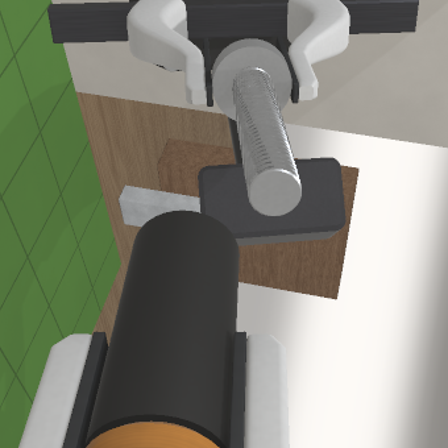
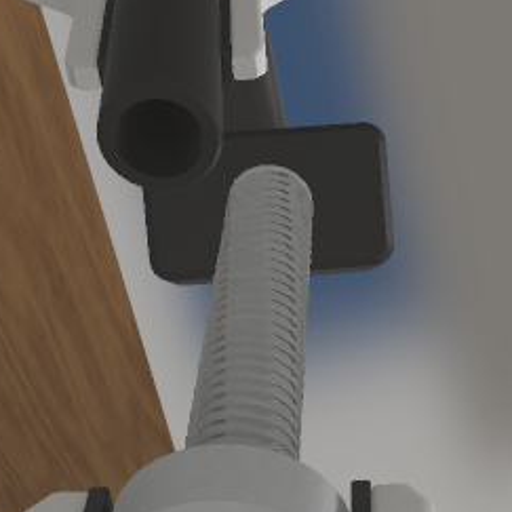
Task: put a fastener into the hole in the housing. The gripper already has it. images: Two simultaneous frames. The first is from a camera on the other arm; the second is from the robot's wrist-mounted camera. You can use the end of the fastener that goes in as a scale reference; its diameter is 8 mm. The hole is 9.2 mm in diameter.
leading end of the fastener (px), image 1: (275, 194)
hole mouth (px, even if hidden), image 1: (186, 252)
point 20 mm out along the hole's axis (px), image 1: (198, 167)
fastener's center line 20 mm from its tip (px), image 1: (262, 134)
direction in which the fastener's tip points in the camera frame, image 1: [0.09, 0.59, -0.80]
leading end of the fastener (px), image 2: (270, 201)
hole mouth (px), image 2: (159, 139)
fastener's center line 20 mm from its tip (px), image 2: (256, 329)
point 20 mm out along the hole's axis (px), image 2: (152, 252)
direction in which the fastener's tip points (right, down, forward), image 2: [-0.01, -0.64, 0.77]
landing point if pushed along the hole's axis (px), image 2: (264, 114)
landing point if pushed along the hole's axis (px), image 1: (277, 265)
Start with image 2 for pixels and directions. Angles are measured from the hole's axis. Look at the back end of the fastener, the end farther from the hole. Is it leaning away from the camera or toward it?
Toward it
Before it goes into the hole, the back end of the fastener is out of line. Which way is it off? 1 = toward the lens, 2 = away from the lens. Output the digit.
1
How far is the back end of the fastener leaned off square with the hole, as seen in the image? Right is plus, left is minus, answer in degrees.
-6°
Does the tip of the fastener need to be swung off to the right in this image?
No.
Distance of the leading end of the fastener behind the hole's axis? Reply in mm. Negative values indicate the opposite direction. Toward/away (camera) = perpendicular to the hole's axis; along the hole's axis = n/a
-3.3
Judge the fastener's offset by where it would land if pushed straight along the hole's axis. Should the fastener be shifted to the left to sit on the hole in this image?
Yes
